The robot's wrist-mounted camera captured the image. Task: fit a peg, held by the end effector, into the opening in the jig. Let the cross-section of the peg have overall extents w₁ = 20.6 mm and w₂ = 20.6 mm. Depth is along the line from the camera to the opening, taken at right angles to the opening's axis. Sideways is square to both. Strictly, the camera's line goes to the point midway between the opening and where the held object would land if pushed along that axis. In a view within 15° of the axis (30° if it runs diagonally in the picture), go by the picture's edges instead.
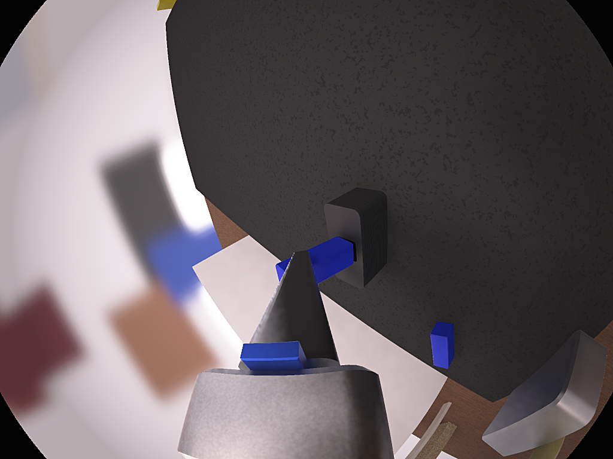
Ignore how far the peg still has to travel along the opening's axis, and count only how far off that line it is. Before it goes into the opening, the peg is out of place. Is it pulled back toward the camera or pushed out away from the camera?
Pulled back
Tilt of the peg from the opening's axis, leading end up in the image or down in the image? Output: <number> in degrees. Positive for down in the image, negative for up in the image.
9
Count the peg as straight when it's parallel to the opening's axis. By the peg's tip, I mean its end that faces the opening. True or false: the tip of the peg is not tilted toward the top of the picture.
True
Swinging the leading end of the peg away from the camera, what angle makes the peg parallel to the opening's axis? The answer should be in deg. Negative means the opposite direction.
2
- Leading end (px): (345, 249)
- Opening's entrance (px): (346, 249)
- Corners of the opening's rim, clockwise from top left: (336, 235), (355, 242), (357, 262), (338, 255)
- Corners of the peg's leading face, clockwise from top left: (337, 236), (353, 243), (353, 262), (338, 254)
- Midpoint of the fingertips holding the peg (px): (305, 267)
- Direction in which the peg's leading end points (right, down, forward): [0.82, -0.33, 0.47]
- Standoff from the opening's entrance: 4.0 mm
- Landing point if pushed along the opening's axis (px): (348, 247)
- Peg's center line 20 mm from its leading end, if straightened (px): (329, 262)
